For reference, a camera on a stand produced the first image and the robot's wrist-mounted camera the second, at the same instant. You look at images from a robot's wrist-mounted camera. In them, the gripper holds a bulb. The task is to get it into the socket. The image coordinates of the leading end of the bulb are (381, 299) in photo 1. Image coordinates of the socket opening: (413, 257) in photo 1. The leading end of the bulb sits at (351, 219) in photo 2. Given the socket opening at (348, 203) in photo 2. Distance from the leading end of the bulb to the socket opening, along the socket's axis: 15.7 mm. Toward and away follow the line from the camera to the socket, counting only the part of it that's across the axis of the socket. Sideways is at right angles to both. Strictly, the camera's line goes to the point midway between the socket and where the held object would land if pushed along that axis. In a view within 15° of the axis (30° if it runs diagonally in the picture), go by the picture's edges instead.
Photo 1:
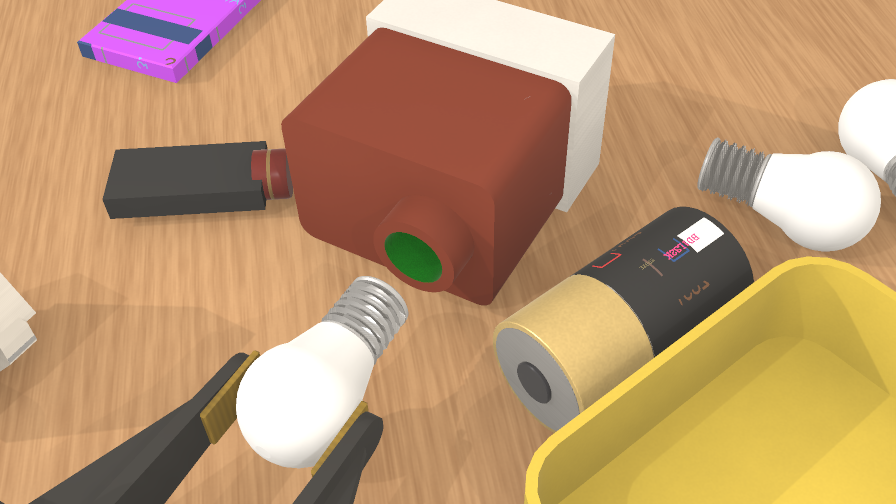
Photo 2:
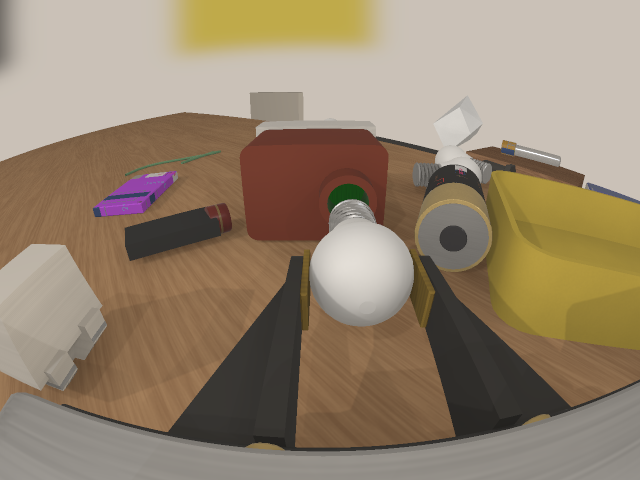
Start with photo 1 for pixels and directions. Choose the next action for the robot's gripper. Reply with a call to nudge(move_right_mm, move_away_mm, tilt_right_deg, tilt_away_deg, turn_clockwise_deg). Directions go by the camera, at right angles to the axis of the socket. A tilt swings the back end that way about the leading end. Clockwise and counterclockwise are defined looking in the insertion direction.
nudge(0.0, 0.0, 0, 0, 0)
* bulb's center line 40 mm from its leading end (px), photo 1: (288, 419)
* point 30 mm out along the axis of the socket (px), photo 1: (350, 339)
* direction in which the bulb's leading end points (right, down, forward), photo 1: [0.48, -0.65, 0.58]
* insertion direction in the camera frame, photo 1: [0.48, -0.65, 0.58]
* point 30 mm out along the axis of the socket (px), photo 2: (354, 237)
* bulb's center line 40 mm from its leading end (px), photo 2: (363, 284)
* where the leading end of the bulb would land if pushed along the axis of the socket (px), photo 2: (348, 203)
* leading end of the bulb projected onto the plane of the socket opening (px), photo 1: (413, 257)
